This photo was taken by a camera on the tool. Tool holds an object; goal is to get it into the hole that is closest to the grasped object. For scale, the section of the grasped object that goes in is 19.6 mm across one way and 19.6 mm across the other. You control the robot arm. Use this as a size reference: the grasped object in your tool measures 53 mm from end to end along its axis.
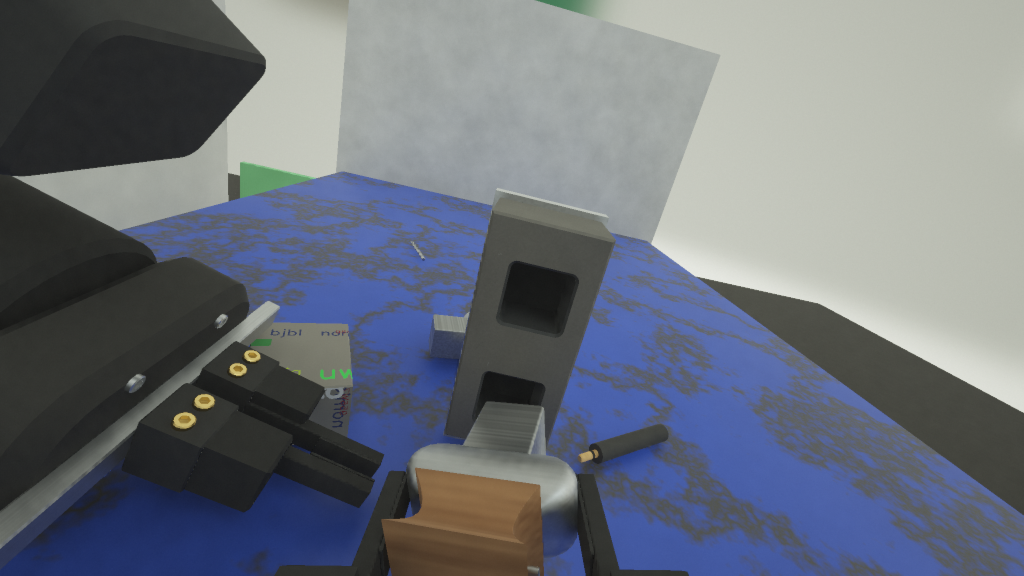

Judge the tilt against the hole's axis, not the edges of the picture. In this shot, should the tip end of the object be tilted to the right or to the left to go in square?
It should be tilted to the left.

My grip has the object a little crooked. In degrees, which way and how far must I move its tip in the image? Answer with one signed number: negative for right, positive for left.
11°

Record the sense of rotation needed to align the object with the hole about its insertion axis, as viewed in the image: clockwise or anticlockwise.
clockwise

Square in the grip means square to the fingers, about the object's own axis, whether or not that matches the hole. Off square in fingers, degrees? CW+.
-5°

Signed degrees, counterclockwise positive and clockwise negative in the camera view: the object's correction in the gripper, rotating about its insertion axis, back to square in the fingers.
-5°

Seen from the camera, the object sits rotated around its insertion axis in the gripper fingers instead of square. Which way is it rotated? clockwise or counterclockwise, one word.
counterclockwise

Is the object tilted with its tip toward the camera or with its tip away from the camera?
It's tilted 2° with its tip away from the camera.

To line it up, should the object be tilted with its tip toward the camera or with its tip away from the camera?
Tilt it 2° with its tip toward the camera.

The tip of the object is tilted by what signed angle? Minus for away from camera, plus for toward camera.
-2°

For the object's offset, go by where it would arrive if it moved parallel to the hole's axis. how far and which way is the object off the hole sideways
3.6 mm right

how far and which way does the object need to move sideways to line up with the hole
3.6 mm left

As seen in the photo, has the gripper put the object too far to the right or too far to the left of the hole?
It has put it too far to the right.
